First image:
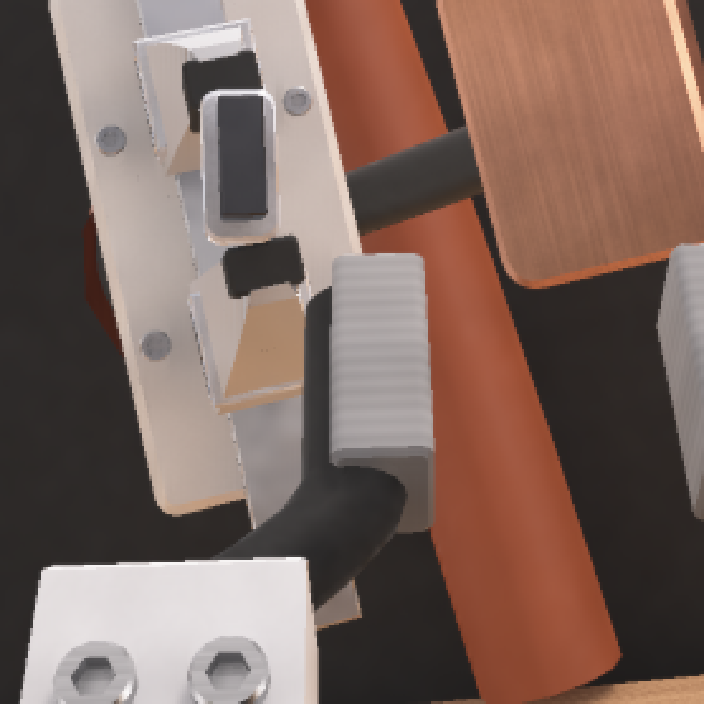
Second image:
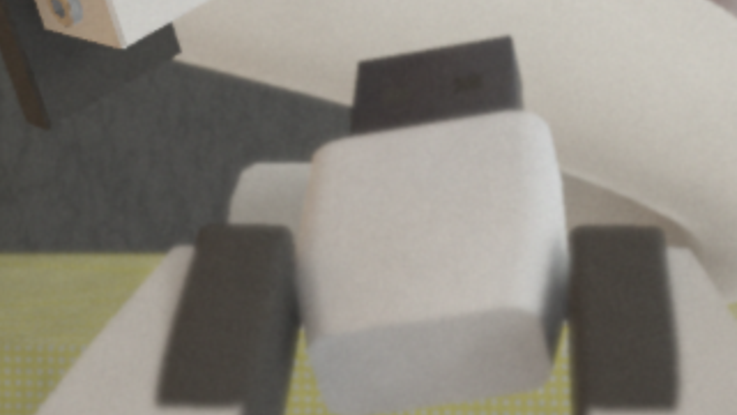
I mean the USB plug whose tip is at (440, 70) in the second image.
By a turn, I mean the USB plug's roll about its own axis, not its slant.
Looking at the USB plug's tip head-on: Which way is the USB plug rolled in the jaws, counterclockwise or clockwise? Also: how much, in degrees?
10° clockwise

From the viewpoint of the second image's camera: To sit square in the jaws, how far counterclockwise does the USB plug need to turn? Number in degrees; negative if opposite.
-10

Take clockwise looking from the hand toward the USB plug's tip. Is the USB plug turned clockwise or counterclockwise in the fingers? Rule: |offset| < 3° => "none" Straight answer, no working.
Counterclockwise
